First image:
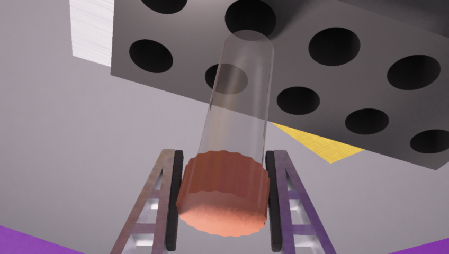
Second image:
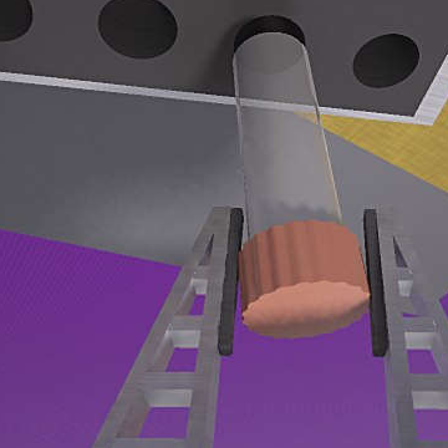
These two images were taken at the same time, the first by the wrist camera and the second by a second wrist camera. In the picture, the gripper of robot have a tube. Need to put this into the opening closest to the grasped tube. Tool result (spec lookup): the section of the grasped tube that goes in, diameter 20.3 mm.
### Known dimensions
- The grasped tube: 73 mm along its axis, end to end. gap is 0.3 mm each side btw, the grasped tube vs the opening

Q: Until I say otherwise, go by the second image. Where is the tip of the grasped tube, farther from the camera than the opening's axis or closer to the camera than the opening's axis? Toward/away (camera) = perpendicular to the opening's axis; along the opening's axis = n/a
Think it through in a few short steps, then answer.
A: The second image: tip at (270, 60), opening at (269, 46)
The first image: tip at (248, 50), opening at (250, 20)
Let g be the gap along the axis, d the offset away from the second image's camera, and s the offset to the right in the second image
s ≈ -0.5 mm
In the second image it looks 3.6 mm out along the axis: 0.6 g + 0.8 d = 3.6
In the first image it looks 11.1 mm out along the axis: 0.61 g - 0.78 d + 0.14 s = 11.1
Solving: g = 12.3 mm, d = -4.7 mm
Final answer: Closer
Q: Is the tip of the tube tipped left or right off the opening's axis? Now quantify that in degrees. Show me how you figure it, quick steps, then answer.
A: Tip at (270, 60)
50 mm back along its center line: (293, 214)
If it were straight, that would be at (294, 207)
The difference has a component of 2.2 px left
At about 4.66 px/mm, that's 2.2 / 4.66 = 0.5 mm
Its back end leans asin(0.5 / 50) = 1° that way, so its tip points right
Final answer: Right, 1°
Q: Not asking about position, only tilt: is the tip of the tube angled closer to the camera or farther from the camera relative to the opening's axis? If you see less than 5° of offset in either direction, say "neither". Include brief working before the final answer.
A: If it were straight, the tube would be seen about 38° from end-on
It's seen about 41° from end-on
Its back end leans 41 - 38 = 3° farther from the camera, so its tip points closer to the camera
Final answer: neither
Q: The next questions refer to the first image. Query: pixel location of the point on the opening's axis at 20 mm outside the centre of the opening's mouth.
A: (244, 54)
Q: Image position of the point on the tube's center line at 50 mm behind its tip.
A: (231, 150)
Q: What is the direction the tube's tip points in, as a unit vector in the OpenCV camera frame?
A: [0.14, -0.75, 0.64]
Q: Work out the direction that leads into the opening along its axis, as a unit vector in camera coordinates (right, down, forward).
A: [0.15, -0.78, 0.60]
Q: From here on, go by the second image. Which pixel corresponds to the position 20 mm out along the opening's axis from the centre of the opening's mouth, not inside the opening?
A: (277, 92)
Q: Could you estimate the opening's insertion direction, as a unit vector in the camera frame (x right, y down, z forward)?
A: [-0.14, -0.75, 0.64]
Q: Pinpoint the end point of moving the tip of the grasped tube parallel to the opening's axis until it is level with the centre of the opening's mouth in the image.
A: (266, 32)
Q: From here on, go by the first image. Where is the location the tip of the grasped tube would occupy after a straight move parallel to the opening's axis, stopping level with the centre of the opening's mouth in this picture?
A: (251, 30)
